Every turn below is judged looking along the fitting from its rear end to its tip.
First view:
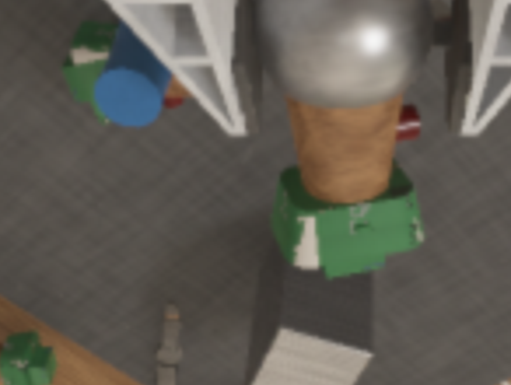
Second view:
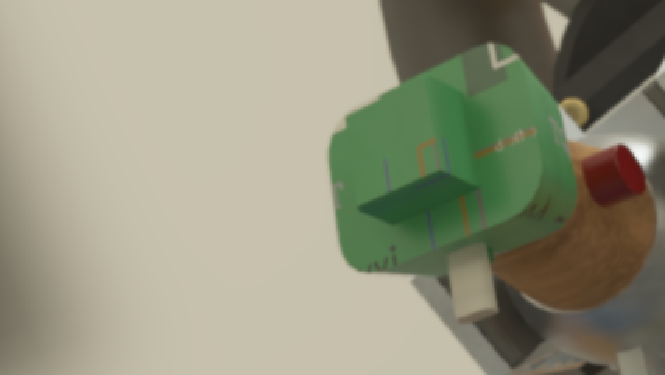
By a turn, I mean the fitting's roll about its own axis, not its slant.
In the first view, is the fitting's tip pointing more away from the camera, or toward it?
away
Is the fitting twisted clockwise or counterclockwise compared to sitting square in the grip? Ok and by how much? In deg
counterclockwise, 18°
